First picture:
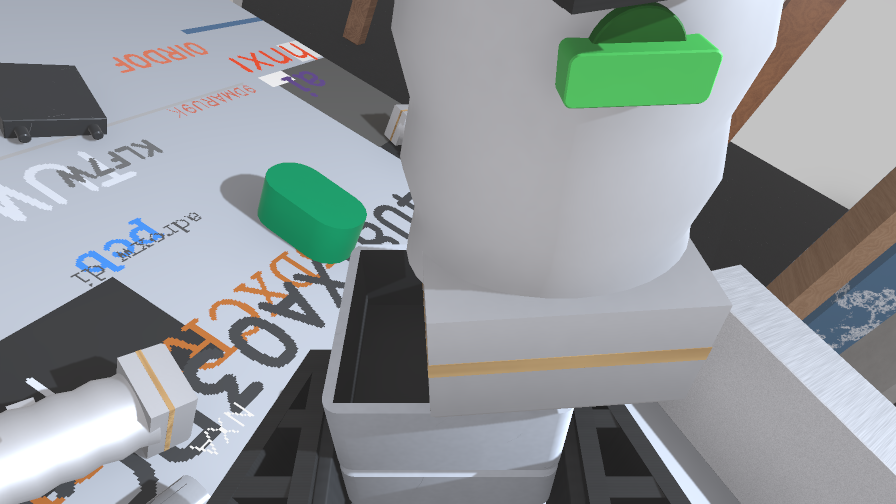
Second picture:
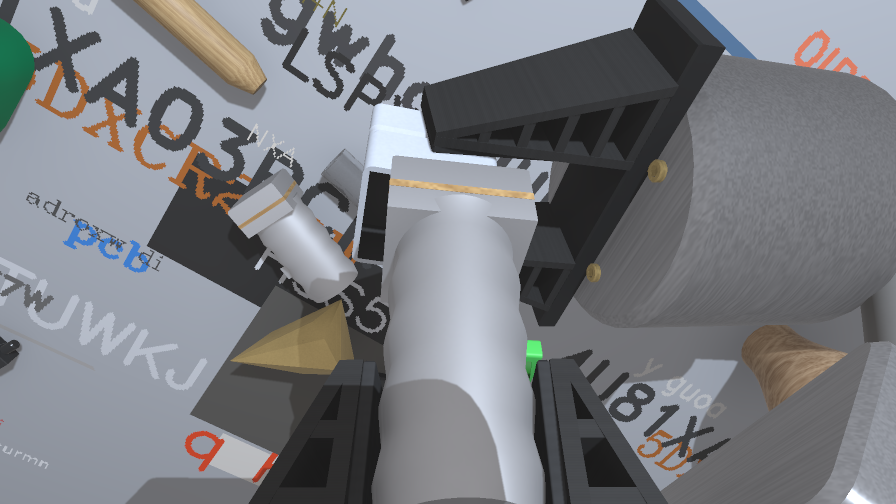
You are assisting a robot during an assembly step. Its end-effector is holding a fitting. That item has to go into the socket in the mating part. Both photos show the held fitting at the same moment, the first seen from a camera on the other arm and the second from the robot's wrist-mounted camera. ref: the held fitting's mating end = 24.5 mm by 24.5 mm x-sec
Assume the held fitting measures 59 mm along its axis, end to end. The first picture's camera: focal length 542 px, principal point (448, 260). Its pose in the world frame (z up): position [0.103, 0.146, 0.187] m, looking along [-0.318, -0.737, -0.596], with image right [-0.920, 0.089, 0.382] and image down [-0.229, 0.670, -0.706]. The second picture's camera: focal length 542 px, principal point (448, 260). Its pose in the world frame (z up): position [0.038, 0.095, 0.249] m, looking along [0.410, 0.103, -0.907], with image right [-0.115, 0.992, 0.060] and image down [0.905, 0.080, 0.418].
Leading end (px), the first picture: (533, 319)
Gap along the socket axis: 4.2 mm
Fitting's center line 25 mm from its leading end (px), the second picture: (453, 312)
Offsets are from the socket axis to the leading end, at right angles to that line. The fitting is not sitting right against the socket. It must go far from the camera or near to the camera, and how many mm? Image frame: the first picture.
Far from the camera, by 3.2 mm.
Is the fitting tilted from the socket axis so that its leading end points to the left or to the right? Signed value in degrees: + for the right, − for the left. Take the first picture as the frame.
0.0
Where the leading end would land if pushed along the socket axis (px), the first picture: (529, 343)
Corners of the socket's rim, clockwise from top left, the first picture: (360, 250), (537, 250), (565, 403), (332, 403)
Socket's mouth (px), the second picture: (421, 226)
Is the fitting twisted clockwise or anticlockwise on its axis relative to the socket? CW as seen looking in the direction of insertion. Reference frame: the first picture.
Anticlockwise
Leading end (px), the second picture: (451, 210)
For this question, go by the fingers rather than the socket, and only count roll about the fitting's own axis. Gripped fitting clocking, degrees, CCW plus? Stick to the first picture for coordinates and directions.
-8.7°
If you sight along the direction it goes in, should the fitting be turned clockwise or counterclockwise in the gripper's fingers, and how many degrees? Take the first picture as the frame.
Counterclockwise, 8.7 degrees
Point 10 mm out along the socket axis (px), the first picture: (448, 256)
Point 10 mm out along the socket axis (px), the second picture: (420, 261)
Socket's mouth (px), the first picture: (448, 316)
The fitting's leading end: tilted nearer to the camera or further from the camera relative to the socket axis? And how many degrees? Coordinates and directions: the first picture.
0.0 degrees
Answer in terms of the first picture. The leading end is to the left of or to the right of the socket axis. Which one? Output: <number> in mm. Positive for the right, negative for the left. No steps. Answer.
9.9
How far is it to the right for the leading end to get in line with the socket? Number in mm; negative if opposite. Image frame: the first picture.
-9.9
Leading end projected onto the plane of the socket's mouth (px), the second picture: (451, 196)
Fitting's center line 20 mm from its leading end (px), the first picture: (556, 168)
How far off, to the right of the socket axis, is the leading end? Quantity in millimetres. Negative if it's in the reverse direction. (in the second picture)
6.0
